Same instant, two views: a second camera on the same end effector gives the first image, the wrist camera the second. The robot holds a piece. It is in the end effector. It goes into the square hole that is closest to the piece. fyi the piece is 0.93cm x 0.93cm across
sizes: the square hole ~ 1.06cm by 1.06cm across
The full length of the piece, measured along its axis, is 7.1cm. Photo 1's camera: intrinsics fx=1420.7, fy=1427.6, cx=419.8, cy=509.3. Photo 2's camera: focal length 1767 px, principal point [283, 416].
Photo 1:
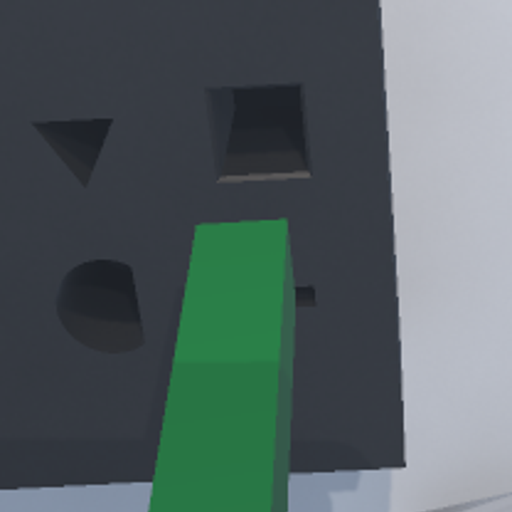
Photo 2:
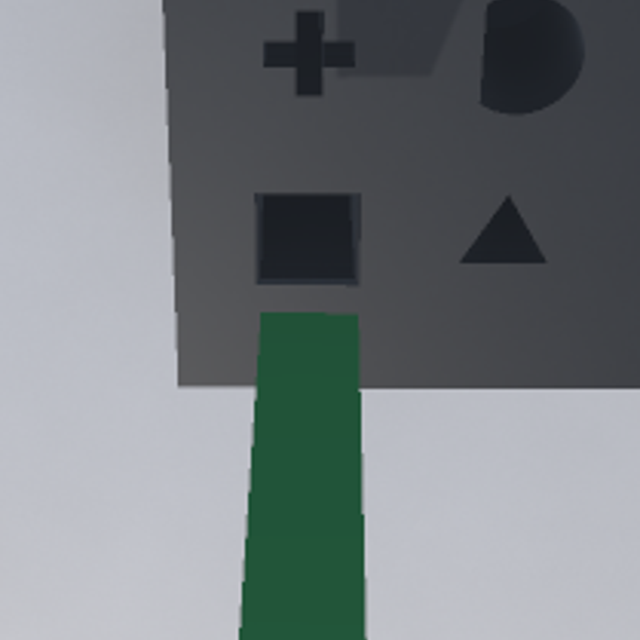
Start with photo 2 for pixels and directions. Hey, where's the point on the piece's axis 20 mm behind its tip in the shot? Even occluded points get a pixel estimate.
[306, 474]

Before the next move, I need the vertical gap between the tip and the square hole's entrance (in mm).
28

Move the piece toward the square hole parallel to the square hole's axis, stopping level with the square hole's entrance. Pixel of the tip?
[307, 215]

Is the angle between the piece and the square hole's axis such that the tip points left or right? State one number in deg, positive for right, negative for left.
+1

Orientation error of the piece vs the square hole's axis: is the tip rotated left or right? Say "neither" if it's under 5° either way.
neither

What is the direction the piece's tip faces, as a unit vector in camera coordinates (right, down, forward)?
[0.02, -0.55, 0.83]

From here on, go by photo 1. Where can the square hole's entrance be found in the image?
[259, 133]

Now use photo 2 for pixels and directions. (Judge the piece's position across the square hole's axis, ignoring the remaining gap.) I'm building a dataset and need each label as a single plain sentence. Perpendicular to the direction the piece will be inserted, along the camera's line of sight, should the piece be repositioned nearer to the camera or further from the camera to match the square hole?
It should be repositioned further from the camera.

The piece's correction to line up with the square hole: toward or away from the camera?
Away

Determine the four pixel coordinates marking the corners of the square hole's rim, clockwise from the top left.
[259, 197], [357, 197], [354, 281], [260, 281]

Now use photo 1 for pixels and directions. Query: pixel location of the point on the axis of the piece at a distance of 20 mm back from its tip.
[237, 363]

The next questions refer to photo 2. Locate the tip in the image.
[309, 354]

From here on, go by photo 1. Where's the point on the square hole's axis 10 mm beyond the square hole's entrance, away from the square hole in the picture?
[254, 166]

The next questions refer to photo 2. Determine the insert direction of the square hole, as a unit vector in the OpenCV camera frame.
[0.00, -0.57, 0.82]

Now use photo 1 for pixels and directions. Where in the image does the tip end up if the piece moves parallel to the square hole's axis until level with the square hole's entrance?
[262, 157]

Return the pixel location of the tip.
[247, 262]

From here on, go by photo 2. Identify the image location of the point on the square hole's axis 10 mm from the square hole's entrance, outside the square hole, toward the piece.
[308, 286]

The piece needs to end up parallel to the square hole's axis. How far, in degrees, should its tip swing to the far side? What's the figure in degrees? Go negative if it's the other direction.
-1

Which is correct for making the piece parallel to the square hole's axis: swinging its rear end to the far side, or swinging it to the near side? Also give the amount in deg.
1° to the far side

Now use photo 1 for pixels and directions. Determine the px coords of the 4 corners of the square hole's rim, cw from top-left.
[209, 92], [299, 87], [307, 173], [220, 178]

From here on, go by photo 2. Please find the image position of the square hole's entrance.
[307, 239]
